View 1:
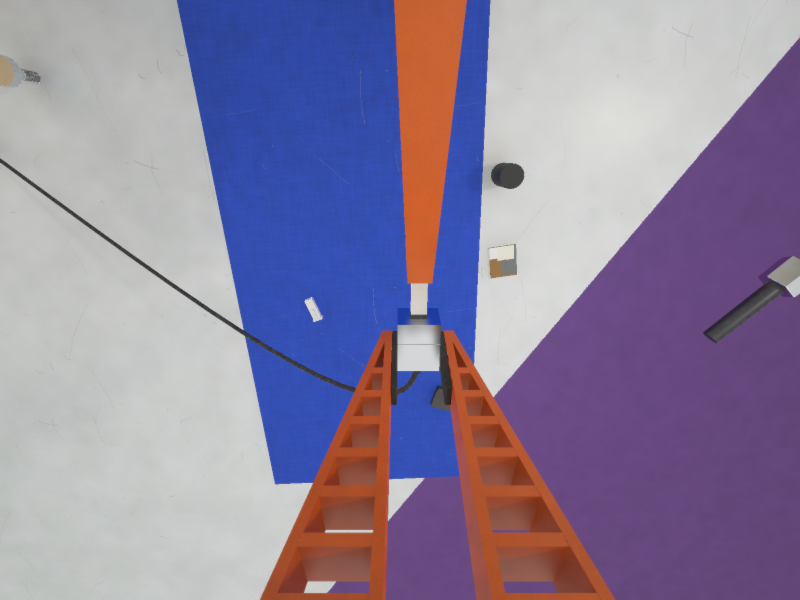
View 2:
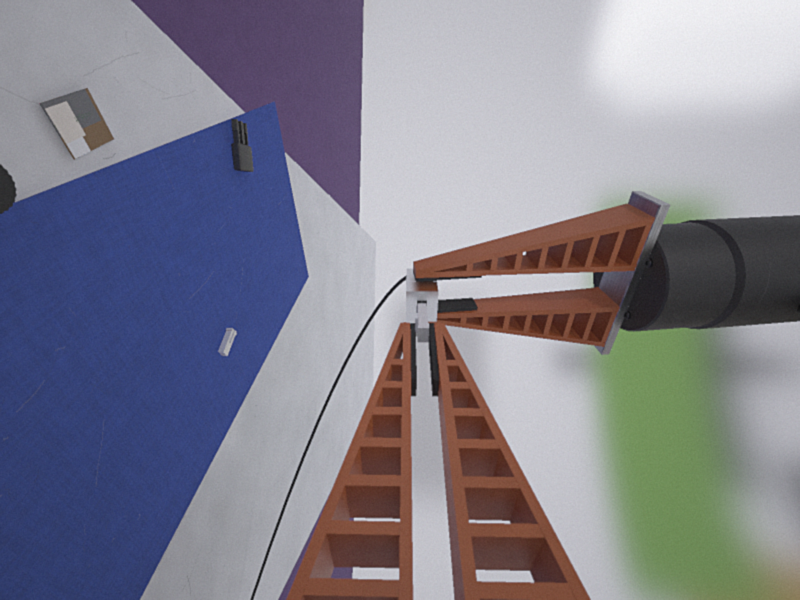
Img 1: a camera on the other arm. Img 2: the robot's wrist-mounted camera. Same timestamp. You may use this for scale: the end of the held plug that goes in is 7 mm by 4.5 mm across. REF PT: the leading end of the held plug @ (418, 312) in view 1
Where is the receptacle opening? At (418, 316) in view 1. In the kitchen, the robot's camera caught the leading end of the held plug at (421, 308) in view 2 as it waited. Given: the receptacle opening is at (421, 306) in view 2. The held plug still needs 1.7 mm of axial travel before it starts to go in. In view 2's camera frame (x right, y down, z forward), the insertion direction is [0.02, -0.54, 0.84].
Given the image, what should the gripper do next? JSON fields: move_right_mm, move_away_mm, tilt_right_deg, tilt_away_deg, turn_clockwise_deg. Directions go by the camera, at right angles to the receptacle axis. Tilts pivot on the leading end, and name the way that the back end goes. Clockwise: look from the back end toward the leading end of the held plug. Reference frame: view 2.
{"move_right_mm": 0.0, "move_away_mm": 0.0, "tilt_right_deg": 0, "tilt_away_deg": 0, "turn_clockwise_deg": 0}
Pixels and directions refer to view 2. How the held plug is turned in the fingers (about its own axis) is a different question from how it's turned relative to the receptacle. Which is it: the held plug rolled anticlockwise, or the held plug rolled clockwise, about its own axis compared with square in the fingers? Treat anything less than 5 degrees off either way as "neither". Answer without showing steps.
neither
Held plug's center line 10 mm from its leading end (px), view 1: (419, 292)
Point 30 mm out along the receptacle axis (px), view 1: (420, 251)
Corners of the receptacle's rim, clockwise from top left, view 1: (409, 313), (426, 313), (427, 318), (410, 318)
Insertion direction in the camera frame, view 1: [0.00, 0.91, 0.41]
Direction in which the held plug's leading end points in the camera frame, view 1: [0.00, 0.91, 0.41]
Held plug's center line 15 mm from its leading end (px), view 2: (422, 326)
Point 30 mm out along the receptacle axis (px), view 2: (423, 344)
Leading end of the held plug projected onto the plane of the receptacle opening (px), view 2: (421, 306)
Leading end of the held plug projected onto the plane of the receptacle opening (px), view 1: (418, 316)
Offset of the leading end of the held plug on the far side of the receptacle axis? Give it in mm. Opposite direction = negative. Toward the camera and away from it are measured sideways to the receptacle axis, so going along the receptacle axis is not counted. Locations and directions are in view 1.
0.0
